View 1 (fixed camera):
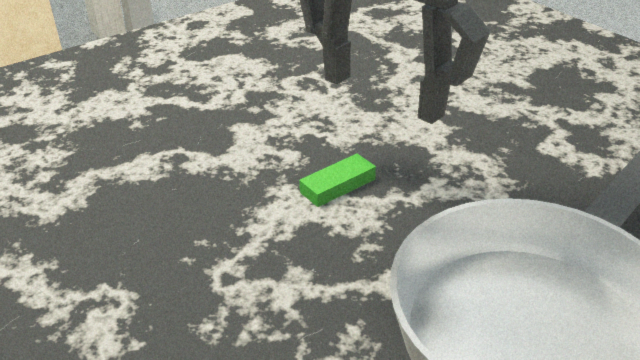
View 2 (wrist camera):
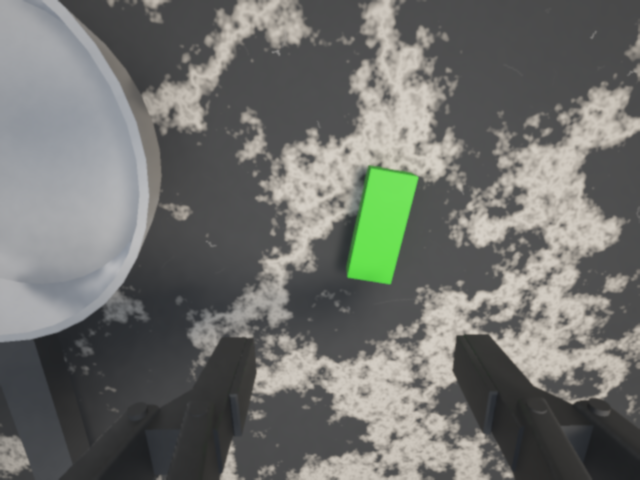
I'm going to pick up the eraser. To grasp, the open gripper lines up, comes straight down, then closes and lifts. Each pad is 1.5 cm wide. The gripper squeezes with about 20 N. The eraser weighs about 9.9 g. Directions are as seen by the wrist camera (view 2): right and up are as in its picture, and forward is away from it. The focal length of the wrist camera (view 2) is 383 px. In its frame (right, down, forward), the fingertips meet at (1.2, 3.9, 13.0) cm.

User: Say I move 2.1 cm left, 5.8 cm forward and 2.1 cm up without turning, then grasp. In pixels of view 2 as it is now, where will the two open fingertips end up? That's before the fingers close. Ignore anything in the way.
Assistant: (231, 276) and (368, 274)

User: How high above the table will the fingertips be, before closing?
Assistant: 0.6 cm

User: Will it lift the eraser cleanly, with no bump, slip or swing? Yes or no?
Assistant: No
